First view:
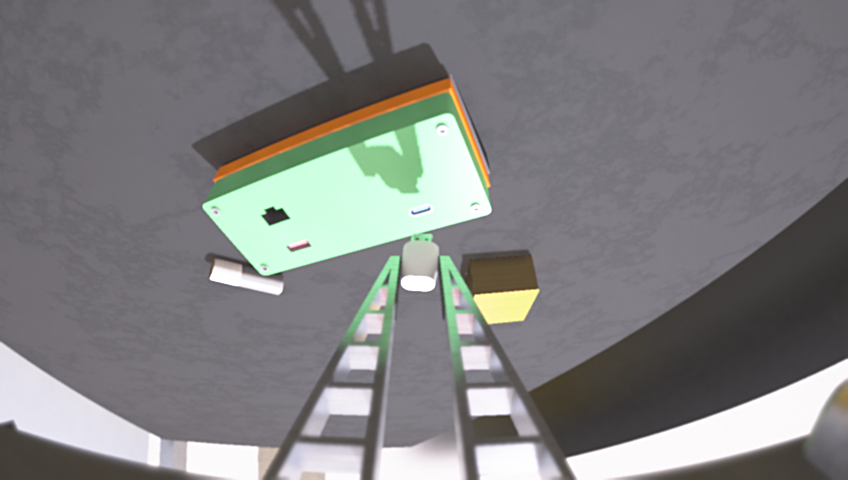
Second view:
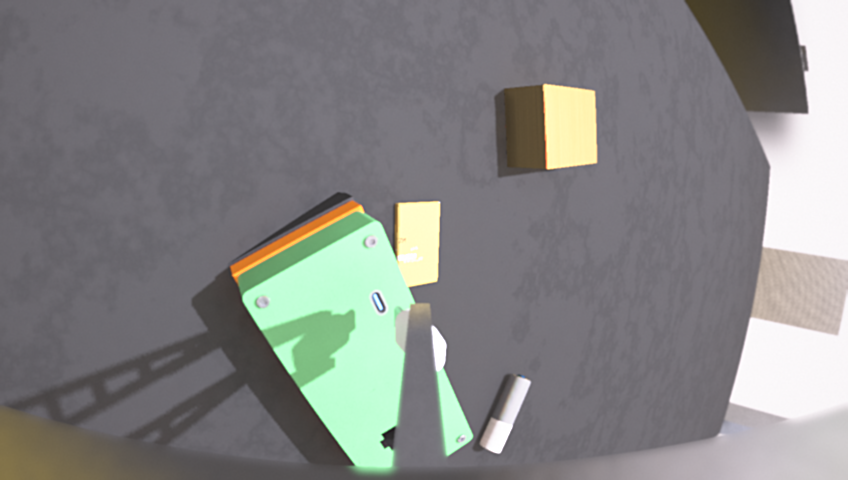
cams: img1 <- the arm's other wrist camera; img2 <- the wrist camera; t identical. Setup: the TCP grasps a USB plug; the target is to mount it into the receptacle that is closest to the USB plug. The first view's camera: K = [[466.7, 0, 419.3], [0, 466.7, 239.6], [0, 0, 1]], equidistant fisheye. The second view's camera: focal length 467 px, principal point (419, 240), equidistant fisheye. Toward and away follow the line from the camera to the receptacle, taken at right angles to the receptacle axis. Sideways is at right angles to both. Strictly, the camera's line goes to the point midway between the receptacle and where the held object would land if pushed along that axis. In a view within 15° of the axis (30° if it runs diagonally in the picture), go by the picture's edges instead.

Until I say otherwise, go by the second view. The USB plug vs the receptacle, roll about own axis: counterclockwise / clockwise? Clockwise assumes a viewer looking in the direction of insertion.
Clockwise

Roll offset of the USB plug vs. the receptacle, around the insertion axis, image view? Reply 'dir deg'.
cw 22

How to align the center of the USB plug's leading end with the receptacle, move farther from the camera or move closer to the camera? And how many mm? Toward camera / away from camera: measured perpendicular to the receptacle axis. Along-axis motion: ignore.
0.4 mm farther

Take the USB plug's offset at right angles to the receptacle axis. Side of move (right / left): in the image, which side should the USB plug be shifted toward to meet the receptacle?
Left

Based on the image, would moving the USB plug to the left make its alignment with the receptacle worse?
No
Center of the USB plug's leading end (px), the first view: (422, 235)
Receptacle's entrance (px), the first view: (420, 210)
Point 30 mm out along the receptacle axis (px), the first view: (419, 264)
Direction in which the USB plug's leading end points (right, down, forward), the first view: [0.07, -0.70, 0.71]
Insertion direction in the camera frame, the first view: [0.02, -0.71, 0.71]
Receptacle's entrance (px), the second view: (378, 302)
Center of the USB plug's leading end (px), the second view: (397, 316)
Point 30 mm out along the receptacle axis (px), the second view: (417, 341)
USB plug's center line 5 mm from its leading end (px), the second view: (403, 324)
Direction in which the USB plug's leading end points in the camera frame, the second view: [-0.45, -0.31, 0.84]
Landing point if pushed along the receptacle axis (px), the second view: (380, 300)
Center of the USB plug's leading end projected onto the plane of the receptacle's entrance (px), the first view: (423, 211)

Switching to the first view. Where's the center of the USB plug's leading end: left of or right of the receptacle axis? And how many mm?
1.0 mm right

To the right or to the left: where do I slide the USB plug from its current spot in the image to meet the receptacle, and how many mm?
To the left, 1.0 mm
